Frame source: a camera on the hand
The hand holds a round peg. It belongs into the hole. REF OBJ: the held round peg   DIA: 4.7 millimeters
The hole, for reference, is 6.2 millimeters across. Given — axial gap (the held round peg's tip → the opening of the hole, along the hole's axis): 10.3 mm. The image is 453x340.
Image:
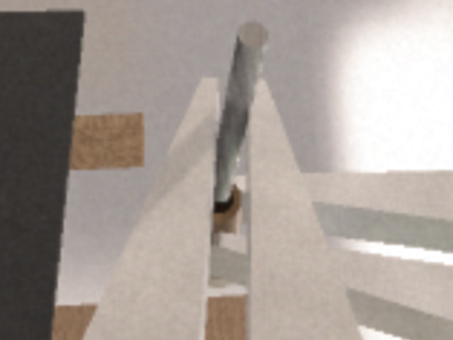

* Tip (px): (219, 190)
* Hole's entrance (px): (219, 199)
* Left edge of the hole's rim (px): (204, 198)
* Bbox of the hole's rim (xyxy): [204, 184, 233, 213]
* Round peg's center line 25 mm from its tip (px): (232, 129)
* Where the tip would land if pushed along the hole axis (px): (218, 212)
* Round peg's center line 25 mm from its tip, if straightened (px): (219, 128)
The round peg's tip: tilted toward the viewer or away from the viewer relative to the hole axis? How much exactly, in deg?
0°
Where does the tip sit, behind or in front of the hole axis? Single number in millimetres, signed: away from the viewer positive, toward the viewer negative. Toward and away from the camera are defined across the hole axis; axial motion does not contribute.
-2.8
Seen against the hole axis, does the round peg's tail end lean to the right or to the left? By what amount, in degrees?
5° right
